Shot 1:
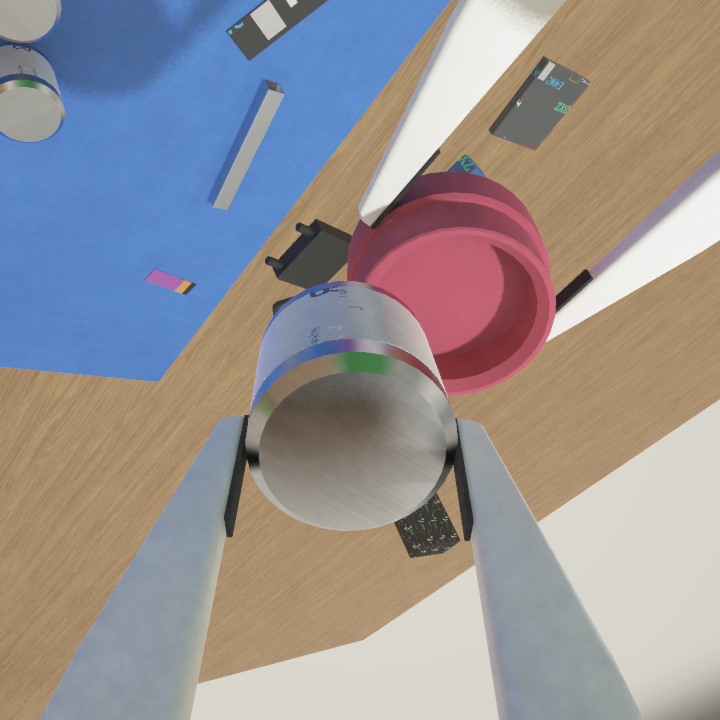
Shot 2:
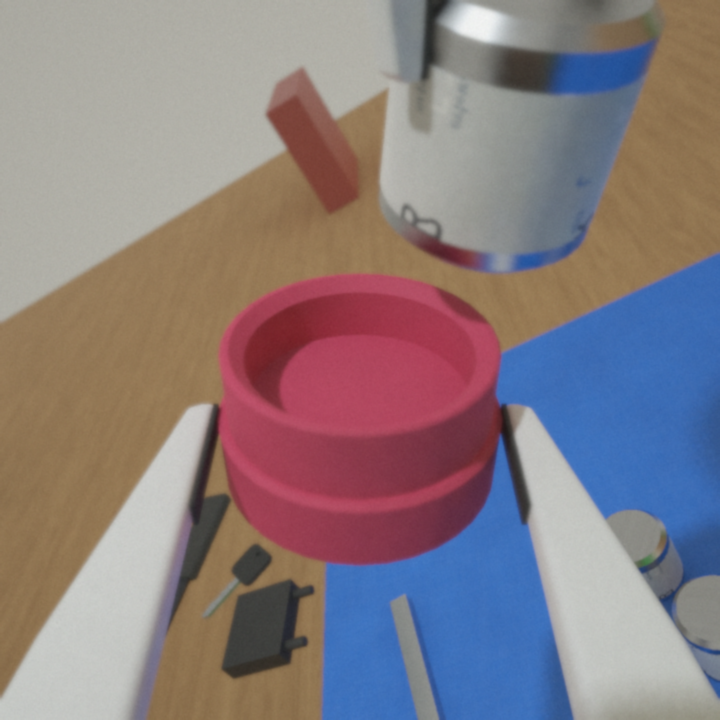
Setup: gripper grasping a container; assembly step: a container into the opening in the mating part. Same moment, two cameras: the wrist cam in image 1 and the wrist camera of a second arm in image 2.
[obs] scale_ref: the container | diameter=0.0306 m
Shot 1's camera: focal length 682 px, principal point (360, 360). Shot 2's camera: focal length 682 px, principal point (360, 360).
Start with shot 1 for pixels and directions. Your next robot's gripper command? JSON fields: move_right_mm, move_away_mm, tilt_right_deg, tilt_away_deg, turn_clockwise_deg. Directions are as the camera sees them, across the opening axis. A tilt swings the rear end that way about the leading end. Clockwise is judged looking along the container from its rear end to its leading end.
{"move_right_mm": 21.6, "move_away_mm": 3.4, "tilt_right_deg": -5, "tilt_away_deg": 11, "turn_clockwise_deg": 0}

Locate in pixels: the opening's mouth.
(453, 320)

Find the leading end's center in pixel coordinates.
(343, 355)

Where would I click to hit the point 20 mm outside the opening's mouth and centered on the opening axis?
(466, 382)

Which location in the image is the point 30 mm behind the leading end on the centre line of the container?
(352, 446)

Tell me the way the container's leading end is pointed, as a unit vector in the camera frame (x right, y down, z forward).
[-0.06, -0.44, 0.90]

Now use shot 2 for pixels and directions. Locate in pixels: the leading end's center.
(480, 215)

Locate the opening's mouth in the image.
(359, 339)

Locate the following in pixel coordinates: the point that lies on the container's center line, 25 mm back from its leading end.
(520, 43)

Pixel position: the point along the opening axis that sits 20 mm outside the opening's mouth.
(359, 210)

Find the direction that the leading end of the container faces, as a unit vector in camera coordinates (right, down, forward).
[-0.07, 0.68, 0.73]

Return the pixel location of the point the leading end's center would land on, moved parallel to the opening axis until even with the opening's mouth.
(471, 295)

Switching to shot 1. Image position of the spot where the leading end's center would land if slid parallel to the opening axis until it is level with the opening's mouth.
(345, 314)
